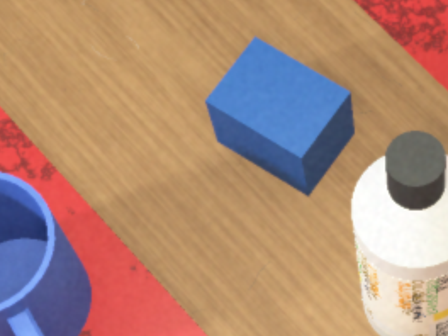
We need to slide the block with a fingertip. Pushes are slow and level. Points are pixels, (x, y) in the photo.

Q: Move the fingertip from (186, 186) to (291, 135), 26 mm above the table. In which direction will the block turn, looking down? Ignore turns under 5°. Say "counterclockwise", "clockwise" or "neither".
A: counterclockwise
